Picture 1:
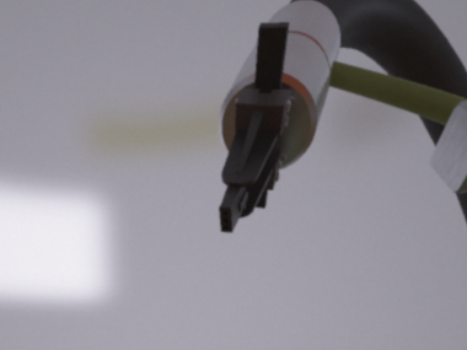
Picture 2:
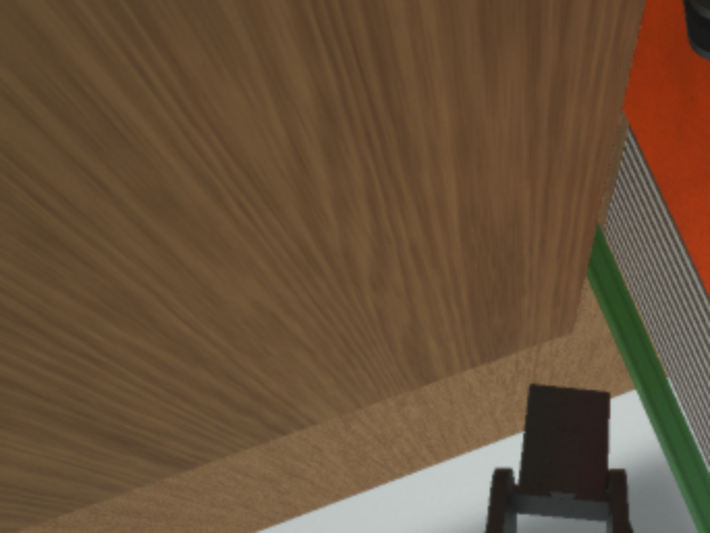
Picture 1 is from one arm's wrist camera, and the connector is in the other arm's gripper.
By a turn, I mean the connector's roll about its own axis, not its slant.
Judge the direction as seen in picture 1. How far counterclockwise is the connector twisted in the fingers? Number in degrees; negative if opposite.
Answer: 5.7
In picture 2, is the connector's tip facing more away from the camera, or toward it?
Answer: Away
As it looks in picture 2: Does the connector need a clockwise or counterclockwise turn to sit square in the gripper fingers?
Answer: Counterclockwise
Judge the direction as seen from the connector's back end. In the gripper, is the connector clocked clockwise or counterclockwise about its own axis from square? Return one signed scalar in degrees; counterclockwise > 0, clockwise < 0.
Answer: -5.7
